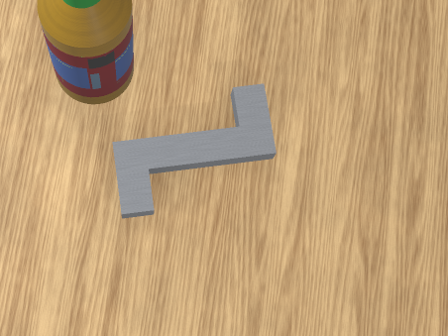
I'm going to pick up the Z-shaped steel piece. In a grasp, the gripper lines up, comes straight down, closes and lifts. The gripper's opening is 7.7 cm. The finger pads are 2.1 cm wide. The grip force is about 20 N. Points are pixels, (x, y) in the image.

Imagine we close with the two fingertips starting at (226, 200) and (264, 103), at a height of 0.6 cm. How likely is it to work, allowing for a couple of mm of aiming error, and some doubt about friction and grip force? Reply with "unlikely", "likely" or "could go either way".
unlikely
